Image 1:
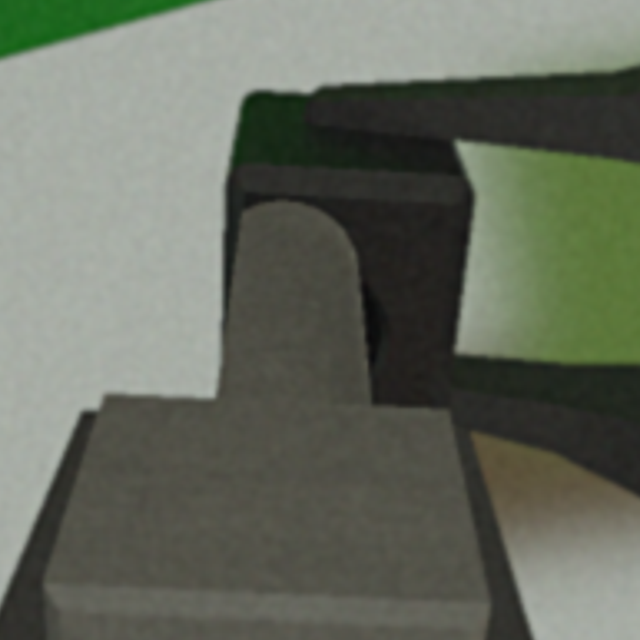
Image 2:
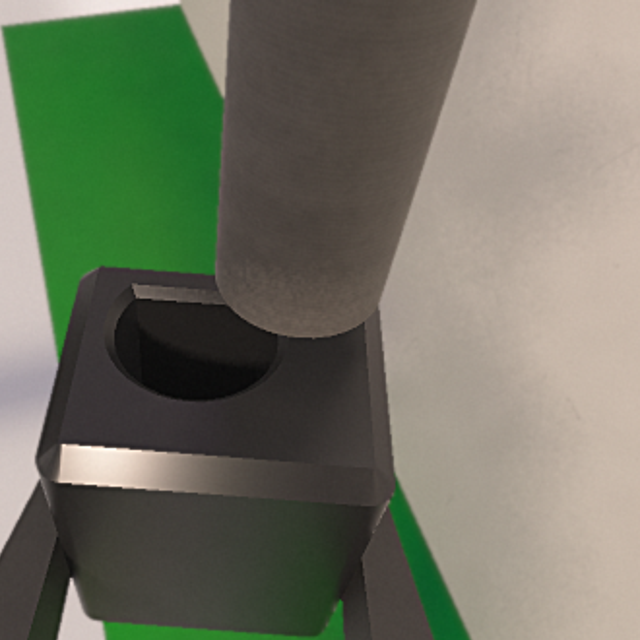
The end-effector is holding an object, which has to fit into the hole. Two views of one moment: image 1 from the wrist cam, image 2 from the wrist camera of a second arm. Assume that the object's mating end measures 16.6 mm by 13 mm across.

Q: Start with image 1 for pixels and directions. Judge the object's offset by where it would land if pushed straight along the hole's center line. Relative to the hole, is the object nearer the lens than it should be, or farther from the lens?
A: Nearer
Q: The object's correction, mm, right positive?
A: 3.3 mm
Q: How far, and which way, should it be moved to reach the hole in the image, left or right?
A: 3.3 mm right
